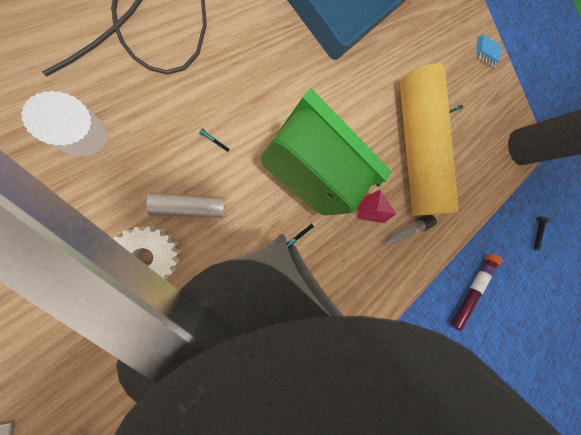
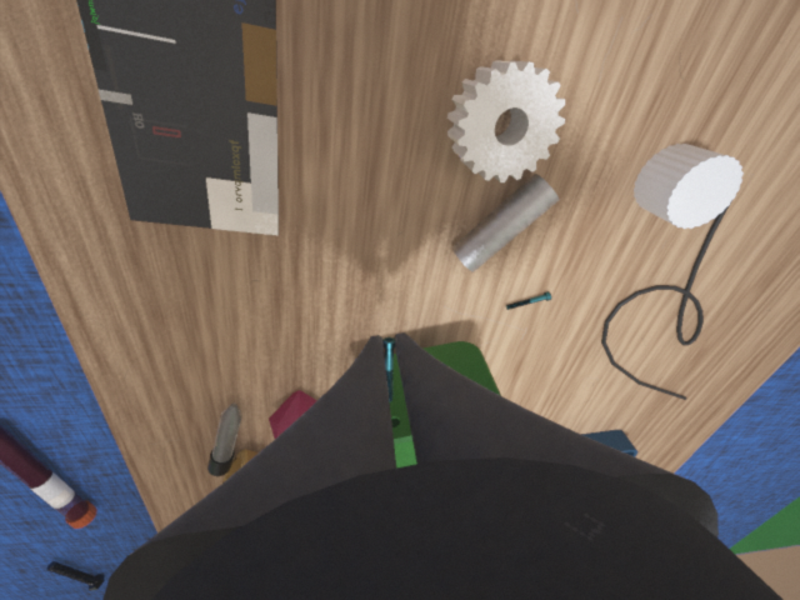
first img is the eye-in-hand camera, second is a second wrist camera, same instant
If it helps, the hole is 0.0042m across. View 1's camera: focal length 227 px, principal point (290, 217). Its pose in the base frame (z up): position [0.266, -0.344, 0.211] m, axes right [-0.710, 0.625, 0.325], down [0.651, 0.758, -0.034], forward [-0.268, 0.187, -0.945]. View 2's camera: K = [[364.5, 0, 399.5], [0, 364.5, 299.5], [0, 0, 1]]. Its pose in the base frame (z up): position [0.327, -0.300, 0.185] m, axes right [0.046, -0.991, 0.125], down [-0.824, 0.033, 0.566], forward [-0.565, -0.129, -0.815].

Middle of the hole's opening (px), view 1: (329, 195)
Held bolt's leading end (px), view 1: (313, 224)
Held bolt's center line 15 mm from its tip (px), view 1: (290, 242)
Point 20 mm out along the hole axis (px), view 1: (310, 223)
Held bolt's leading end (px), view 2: (388, 399)
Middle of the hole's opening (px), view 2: (394, 422)
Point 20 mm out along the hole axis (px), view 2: (385, 388)
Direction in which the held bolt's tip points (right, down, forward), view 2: [-0.02, 0.95, 0.31]
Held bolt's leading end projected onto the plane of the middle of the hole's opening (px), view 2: (397, 436)
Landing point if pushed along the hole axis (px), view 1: (335, 193)
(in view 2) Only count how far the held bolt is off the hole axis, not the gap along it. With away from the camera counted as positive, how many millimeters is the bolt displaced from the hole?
-6.9 mm
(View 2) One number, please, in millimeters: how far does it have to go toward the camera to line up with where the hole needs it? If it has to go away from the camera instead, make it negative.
-6.9 mm
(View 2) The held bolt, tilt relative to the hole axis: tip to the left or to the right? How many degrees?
Left, 13°
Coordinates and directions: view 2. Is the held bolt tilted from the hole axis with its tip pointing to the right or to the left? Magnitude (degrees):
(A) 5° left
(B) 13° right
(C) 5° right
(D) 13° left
D
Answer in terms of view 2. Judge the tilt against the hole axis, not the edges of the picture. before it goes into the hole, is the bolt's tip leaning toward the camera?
yes
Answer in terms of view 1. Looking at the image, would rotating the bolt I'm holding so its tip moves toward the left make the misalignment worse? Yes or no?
No
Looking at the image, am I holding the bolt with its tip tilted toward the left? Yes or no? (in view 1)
No
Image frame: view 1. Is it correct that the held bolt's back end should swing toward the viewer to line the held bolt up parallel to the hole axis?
Yes
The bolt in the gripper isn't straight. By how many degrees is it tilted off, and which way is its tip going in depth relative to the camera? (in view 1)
12°, tip toward the camera
